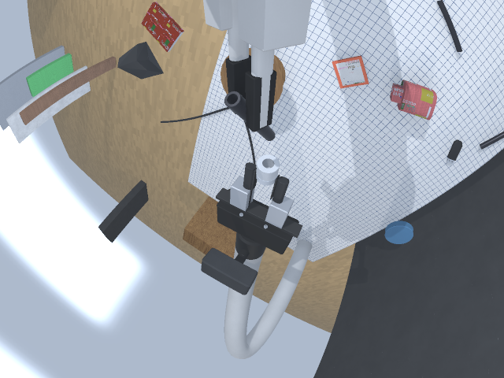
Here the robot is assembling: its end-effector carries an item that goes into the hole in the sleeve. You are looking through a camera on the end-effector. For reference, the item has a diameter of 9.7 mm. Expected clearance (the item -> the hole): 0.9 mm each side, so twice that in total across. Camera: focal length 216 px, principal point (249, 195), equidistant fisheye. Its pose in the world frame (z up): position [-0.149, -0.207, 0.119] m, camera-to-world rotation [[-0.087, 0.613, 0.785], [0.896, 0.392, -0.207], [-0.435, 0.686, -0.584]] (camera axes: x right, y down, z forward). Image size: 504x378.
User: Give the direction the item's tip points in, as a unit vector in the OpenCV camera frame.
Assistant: [0.34, 0.00, 0.94]
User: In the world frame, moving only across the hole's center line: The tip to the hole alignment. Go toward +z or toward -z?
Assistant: +z
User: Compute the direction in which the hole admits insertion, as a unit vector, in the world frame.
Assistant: [0.98, 0.00, -0.20]
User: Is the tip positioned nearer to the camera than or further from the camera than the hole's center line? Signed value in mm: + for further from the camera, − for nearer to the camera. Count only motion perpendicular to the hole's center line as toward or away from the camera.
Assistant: +6
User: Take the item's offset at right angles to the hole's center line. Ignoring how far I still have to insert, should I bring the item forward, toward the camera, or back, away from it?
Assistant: I should bring it forward.
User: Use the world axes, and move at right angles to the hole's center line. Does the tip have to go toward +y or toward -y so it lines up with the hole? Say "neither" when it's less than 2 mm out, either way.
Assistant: +y
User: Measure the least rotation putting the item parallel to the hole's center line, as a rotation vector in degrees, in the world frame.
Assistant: [-1, -33, -7]
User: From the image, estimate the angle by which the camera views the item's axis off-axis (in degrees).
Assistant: 21
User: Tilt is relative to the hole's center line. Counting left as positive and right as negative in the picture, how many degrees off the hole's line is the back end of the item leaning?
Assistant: 16°
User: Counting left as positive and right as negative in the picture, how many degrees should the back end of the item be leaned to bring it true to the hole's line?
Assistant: -16°
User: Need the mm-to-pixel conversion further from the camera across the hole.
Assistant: 0.8
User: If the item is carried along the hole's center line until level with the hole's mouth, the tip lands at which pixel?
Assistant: (267, 158)
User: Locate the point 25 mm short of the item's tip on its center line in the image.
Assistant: (261, 126)
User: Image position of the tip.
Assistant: (269, 135)
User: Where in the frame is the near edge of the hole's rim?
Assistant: (267, 168)
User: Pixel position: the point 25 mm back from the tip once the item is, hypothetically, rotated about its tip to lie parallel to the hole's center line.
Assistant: (272, 113)
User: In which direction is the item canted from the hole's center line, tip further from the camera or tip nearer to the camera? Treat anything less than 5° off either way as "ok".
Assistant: further
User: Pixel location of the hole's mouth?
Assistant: (268, 163)
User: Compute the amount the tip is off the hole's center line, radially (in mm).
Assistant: 6
